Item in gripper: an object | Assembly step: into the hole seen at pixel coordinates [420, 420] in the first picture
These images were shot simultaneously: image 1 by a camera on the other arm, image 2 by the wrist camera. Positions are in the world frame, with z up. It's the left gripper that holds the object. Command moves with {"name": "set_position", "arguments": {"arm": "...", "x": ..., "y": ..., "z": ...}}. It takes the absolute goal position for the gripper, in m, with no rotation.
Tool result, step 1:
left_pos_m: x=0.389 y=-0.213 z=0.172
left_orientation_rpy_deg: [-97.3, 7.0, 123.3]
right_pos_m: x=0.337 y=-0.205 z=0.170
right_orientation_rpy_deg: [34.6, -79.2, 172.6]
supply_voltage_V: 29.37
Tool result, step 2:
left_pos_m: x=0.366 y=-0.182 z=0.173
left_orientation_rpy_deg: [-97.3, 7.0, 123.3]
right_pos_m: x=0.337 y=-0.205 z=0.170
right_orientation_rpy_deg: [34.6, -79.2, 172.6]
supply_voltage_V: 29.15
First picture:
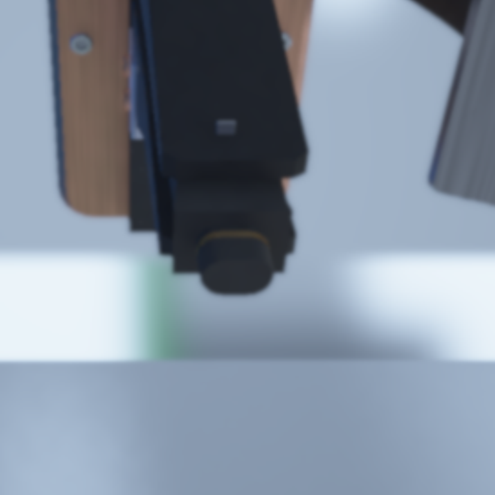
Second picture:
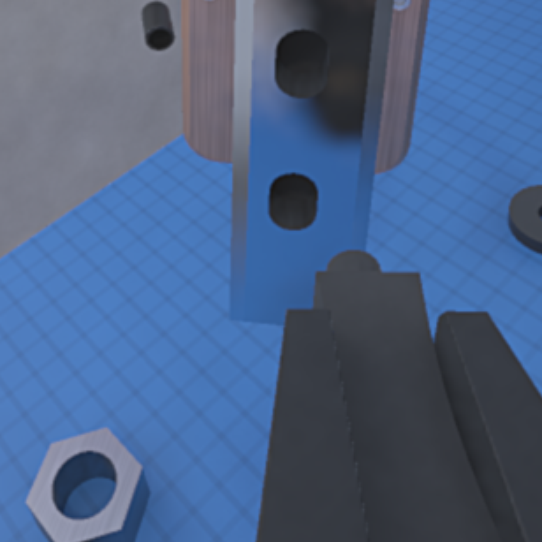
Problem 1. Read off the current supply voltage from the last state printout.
29.15 V
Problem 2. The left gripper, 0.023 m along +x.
{"name": "set_position", "arguments": {"arm": "left", "x": 0.389, "y": -0.182, "z": 0.173}}
